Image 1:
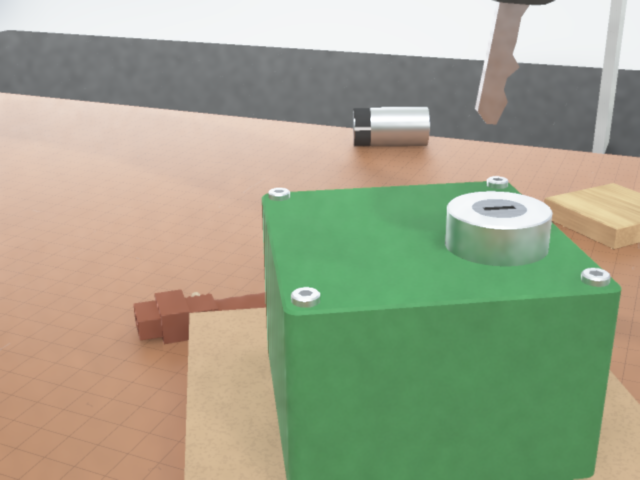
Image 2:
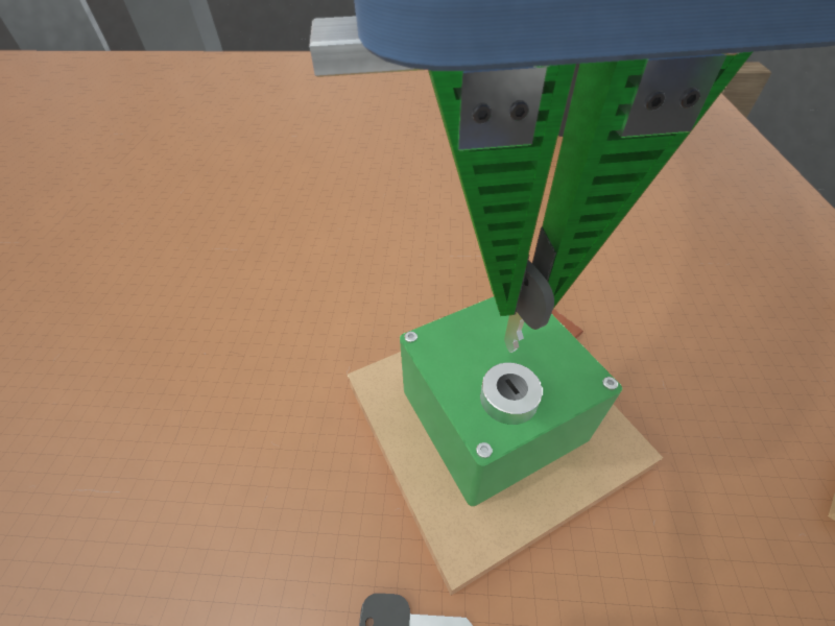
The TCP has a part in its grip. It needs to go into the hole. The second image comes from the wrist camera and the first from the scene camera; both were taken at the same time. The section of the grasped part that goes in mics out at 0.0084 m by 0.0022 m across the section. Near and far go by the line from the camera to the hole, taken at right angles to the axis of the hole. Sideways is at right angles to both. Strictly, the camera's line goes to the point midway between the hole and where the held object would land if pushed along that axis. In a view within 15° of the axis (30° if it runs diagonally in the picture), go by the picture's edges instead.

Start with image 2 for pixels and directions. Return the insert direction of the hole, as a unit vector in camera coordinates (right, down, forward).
[0.02, 0.66, 0.75]
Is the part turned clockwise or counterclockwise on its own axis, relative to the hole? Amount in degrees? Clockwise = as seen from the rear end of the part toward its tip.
Clockwise, 1°
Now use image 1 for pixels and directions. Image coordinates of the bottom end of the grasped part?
(490, 122)
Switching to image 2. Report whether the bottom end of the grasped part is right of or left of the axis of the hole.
Left
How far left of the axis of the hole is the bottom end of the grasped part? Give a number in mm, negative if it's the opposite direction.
4.6
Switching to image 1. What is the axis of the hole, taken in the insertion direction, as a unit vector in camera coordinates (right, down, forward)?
[0.01, 0.92, 0.39]
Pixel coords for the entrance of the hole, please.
(499, 208)
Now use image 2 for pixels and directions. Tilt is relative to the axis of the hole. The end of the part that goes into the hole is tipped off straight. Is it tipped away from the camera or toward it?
away
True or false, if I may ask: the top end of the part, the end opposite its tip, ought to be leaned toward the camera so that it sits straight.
False
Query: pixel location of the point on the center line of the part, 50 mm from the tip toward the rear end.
(529, 276)
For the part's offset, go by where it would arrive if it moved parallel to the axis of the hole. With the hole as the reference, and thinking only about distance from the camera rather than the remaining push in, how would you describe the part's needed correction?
Closer to the camera
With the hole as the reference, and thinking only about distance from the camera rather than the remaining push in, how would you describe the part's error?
Further from the camera than the target
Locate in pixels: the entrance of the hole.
(512, 386)
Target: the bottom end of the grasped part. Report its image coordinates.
(510, 349)
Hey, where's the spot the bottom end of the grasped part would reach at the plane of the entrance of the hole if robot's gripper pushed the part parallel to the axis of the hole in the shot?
(503, 380)
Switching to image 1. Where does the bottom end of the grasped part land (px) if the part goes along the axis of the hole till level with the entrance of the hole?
(483, 211)
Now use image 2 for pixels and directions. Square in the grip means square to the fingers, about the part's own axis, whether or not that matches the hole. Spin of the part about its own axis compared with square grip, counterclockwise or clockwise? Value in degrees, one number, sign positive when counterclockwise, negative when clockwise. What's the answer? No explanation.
19
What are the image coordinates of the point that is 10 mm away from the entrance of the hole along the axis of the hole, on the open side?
(515, 374)
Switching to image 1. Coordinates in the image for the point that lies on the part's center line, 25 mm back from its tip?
(511, 22)
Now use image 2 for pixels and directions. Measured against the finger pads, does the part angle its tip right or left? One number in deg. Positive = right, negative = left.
3
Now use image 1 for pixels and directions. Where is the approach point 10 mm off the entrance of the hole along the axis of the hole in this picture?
(502, 172)
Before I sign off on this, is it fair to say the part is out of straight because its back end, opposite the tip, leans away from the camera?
No
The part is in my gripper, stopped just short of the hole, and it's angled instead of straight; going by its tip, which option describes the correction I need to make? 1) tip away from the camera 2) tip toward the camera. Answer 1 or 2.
2
